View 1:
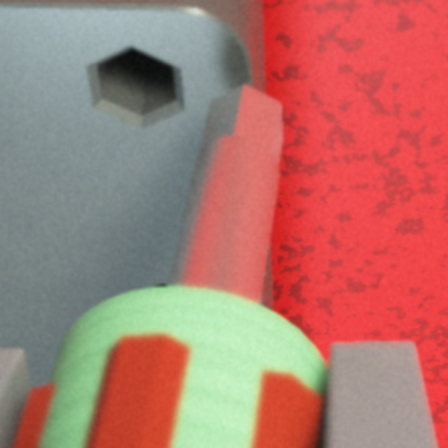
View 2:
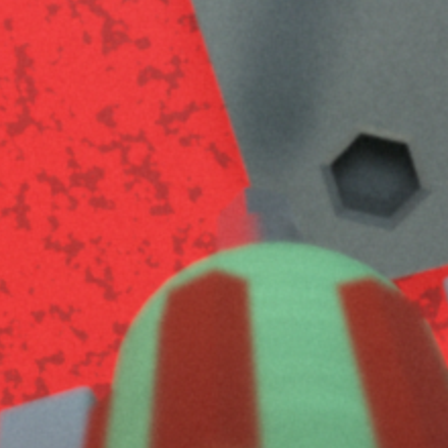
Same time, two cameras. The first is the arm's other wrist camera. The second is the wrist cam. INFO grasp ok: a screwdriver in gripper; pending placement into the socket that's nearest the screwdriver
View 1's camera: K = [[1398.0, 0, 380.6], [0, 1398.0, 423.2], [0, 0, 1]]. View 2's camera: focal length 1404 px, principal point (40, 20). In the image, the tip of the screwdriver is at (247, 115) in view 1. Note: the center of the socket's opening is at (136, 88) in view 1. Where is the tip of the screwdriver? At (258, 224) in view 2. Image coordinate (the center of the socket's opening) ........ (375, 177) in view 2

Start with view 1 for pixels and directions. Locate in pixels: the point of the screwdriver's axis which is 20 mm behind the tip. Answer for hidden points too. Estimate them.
(226, 230)
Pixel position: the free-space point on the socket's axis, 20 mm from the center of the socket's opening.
(119, 215)
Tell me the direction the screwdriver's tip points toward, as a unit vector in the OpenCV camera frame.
[0.05, -0.73, 0.68]
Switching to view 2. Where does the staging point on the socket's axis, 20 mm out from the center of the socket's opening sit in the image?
(379, 220)
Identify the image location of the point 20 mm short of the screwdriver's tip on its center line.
(266, 293)
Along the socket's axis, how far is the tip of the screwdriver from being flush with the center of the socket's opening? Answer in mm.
4.8 mm
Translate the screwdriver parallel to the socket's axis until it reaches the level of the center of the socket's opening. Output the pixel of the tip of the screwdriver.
(261, 213)
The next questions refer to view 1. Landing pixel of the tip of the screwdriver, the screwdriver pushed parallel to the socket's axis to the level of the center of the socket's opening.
(249, 87)
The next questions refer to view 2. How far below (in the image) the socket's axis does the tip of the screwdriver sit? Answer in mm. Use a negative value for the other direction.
4.5
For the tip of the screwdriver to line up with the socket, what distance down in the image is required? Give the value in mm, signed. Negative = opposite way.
-4.5
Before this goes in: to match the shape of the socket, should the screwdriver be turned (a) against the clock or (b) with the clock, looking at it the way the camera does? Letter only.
b
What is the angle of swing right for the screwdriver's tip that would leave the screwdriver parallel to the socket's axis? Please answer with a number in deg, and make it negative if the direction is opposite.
5.7
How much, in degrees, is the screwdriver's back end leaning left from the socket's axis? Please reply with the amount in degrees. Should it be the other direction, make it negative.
-5.7
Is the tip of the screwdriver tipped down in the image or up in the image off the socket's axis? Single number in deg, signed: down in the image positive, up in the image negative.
-4.9
